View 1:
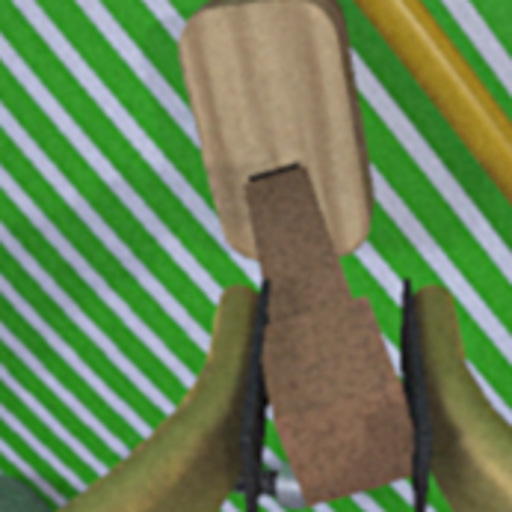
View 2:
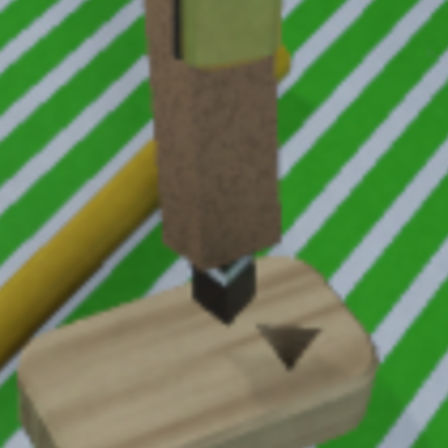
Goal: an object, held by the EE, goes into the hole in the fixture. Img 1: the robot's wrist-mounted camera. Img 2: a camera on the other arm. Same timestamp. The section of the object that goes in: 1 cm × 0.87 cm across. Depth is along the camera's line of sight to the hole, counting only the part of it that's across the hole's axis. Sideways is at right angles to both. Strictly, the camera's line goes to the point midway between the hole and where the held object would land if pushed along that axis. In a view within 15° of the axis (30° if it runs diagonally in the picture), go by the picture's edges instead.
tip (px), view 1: (277, 181)
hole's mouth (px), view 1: (272, 209)
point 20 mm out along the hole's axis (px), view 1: (249, 261)
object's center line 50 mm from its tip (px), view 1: (318, 332)
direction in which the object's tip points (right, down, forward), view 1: [-0.17, -0.37, 0.91]
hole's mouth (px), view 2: (289, 340)
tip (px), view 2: (225, 308)
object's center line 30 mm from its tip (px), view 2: (215, 135)
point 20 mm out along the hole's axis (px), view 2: (305, 255)
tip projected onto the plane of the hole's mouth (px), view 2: (221, 339)
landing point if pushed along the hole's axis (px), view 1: (285, 163)

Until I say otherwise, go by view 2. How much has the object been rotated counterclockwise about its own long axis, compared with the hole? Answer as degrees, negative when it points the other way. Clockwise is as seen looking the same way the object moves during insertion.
4

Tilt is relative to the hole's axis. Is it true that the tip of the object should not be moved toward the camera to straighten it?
Yes

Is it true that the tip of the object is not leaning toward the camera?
No

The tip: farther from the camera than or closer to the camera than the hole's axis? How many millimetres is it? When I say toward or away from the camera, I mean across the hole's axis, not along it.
closer, 2.2 mm

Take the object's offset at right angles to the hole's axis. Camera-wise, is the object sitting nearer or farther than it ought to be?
nearer

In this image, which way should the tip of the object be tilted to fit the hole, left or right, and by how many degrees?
Left, 10 degrees

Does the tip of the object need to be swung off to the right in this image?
No.

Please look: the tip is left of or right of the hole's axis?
left

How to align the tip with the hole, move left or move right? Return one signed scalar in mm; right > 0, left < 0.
10.7
